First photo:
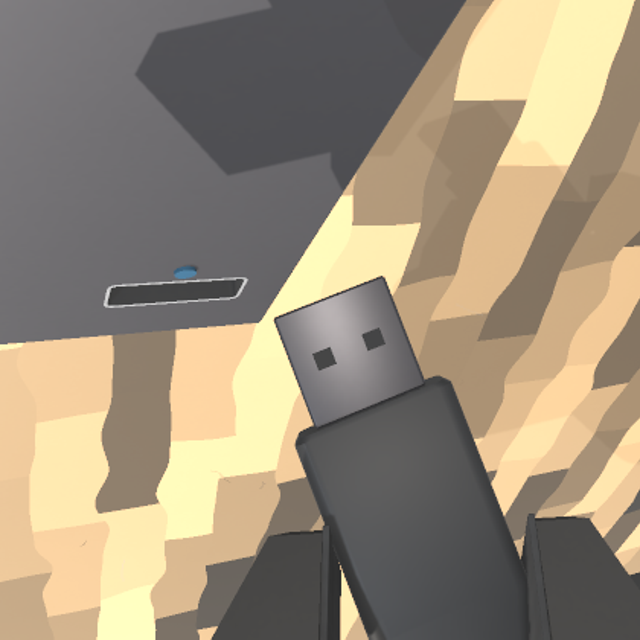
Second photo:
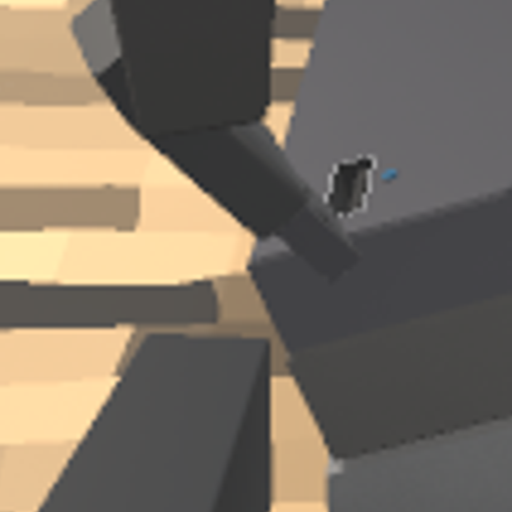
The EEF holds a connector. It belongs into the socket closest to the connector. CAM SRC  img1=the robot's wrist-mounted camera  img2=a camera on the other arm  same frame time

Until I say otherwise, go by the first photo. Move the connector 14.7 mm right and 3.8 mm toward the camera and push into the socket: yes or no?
No. That move goes the wrong way. Tilt the connector's back end 12° left and 17° toward the camera, pivoting on its tip. Twist it 21° clockwise, as seen from its back end. Shift the connector 14.7 mm left and 3.8 mm toward the camera. Then push it straight in.
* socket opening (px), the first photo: (176,292)
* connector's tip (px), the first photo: (328,296)
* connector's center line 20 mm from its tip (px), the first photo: (399,478)
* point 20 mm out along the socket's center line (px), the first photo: (202,500)
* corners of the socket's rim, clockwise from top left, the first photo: (111,286), (245,278), (235,297), (106,306)
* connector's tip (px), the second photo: (330,244)
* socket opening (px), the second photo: (349,187)
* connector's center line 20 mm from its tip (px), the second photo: (221,144)
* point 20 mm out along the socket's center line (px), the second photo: (287,48)
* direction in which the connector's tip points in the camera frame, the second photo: [0.49, 0.61, 0.62]
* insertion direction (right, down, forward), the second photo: [0.30, 0.85, 0.43]
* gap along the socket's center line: 1.7 mm
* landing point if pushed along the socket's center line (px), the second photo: (336,256)
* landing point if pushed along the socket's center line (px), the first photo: (325,281)
